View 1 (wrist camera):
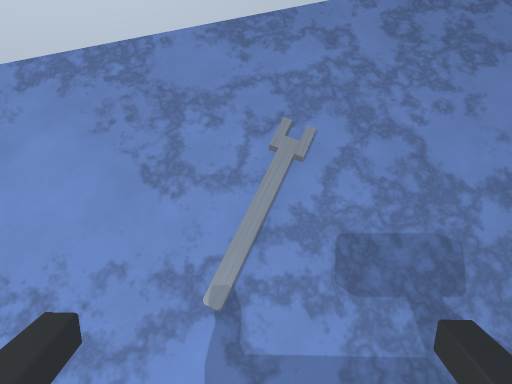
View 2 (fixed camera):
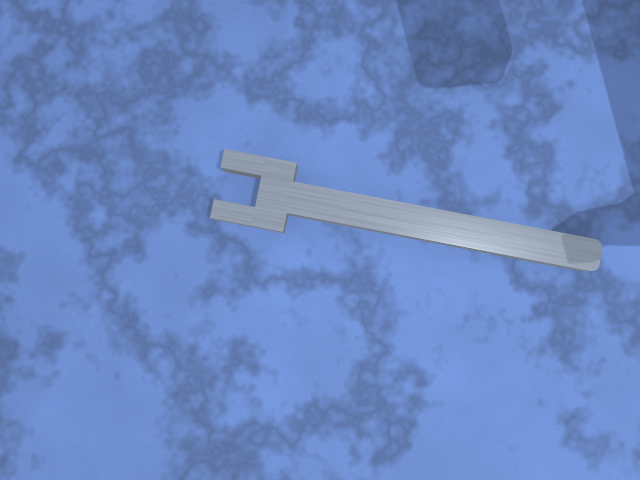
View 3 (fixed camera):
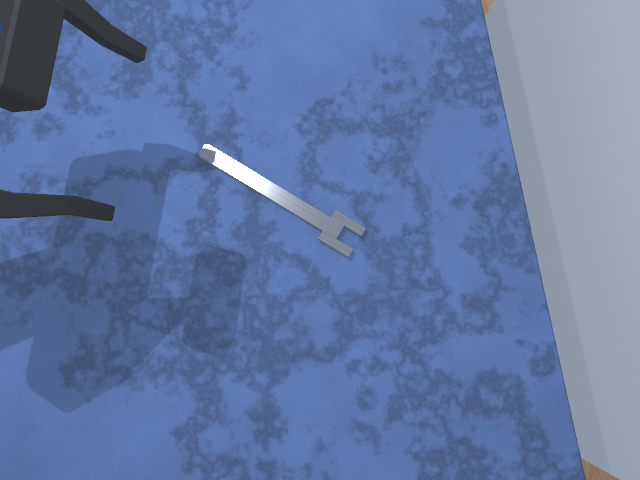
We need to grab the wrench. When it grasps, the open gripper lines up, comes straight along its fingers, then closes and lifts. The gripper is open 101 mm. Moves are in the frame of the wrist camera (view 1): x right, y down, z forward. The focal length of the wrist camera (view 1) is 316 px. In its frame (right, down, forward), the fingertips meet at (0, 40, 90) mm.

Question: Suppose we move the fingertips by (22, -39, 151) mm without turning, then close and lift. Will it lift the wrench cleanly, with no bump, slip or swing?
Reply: No.
